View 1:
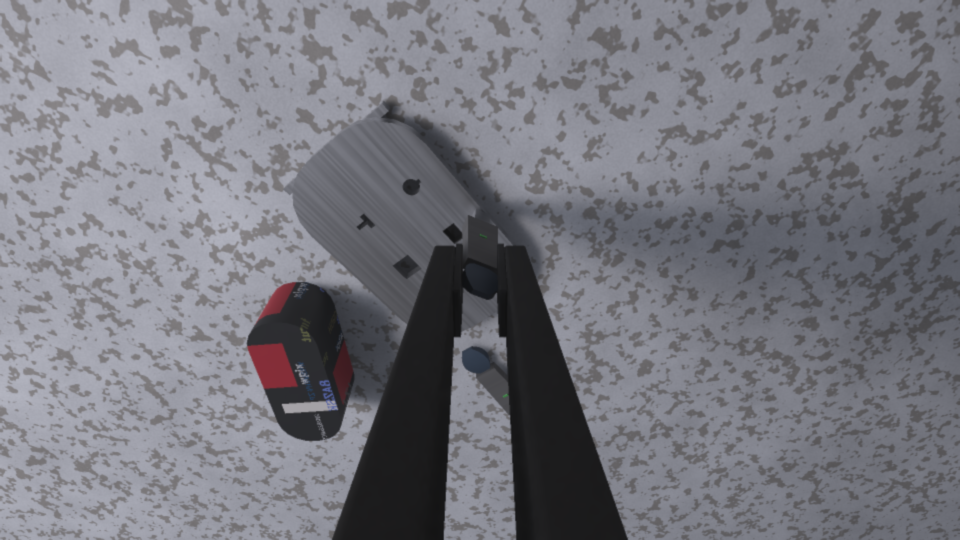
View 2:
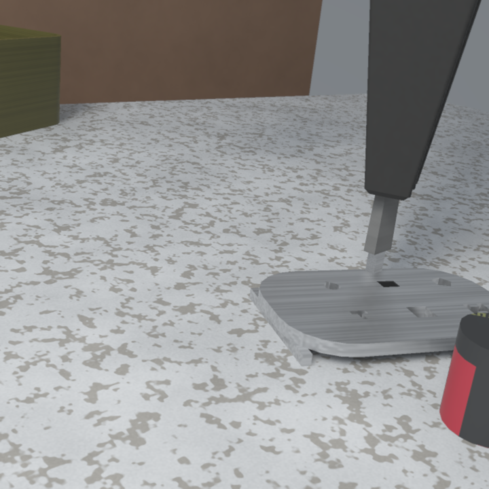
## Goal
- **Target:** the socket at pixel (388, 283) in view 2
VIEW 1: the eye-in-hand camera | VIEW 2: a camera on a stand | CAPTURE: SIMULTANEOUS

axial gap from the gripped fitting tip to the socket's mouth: 0.2 mm
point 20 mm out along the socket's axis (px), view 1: (451, 262)
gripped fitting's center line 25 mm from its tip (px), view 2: (385, 207)
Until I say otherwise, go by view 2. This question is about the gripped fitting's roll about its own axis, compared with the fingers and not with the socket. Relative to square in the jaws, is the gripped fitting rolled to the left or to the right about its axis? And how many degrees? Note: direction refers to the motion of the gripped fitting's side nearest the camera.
left, 24 deg
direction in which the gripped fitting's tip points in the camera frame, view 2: [-0.11, 0.93, 0.35]
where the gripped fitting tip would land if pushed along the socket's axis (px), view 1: (480, 215)
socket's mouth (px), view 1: (453, 233)
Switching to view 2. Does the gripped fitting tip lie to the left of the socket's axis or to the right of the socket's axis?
left
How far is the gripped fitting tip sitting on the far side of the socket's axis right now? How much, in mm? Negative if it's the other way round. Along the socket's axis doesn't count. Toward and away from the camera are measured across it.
10.0
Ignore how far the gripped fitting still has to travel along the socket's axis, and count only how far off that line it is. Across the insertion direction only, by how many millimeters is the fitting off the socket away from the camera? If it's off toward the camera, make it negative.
+10.0 mm
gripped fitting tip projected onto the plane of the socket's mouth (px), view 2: (373, 271)
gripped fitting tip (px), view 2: (373, 270)
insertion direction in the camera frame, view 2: [-0.11, 0.93, 0.35]
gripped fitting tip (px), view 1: (480, 215)
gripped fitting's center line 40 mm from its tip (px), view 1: (480, 276)
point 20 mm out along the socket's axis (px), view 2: (398, 232)
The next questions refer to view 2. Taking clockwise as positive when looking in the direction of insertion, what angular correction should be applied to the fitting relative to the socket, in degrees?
27°
